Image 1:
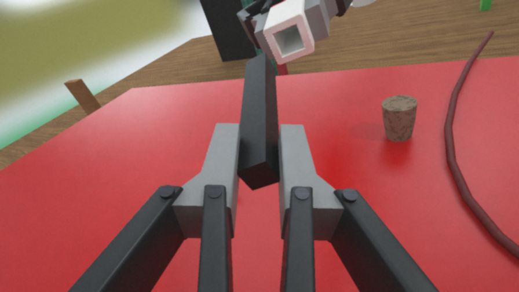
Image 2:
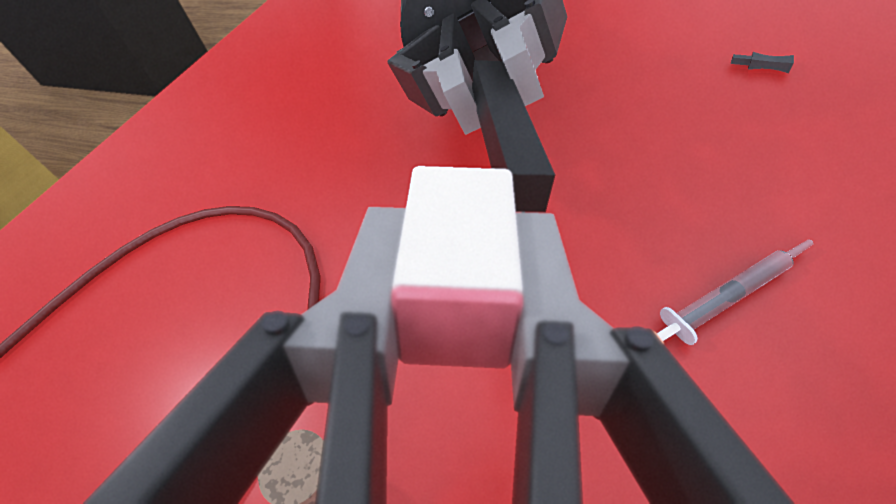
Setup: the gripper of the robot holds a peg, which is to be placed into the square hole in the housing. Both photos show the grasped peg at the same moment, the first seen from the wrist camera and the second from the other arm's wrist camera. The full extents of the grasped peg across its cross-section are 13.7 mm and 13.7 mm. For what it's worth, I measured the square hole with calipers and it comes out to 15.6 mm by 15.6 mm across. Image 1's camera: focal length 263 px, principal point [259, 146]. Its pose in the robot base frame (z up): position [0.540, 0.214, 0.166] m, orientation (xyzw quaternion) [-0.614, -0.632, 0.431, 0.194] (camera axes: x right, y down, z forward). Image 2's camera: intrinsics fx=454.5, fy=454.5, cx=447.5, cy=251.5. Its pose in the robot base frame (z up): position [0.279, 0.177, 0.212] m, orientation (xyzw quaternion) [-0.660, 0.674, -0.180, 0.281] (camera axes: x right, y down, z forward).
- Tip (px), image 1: [260, 65]
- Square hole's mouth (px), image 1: [289, 41]
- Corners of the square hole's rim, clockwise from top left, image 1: [272, 34], [296, 24], [304, 47], [282, 56]
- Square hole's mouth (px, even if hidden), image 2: [460, 206]
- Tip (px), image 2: [528, 194]
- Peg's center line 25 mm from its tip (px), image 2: [513, 151]
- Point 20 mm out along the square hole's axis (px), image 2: [462, 165]
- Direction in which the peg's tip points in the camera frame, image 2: [0.07, 0.67, -0.74]
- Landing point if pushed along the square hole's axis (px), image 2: [531, 218]
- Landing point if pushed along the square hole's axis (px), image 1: [263, 57]
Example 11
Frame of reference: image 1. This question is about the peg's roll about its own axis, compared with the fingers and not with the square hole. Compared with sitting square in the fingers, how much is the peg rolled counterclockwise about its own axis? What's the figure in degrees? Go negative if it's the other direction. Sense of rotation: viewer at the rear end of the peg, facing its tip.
30
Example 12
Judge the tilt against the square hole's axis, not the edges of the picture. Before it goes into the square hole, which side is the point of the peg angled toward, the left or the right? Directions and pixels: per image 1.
It's angled toward the left.
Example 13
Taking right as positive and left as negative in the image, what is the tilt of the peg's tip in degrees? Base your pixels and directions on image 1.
-7°
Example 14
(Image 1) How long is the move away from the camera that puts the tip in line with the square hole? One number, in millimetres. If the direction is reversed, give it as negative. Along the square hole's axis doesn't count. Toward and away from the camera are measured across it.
-14.4
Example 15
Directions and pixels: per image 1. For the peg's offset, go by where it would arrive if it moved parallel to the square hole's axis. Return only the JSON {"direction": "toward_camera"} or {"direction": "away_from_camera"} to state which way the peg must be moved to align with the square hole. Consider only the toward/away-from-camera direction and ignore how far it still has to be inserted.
{"direction": "toward_camera"}
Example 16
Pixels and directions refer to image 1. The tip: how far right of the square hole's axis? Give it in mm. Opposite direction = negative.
-14.5
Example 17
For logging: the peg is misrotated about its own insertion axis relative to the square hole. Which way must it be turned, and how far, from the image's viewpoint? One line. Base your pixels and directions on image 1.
clockwise 3 degrees
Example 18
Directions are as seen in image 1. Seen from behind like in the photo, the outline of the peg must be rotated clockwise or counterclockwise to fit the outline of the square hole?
clockwise
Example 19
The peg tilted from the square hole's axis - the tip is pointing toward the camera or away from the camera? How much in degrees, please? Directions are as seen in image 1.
1° away
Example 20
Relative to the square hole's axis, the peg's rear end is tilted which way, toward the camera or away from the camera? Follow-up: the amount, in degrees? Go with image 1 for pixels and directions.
1° toward
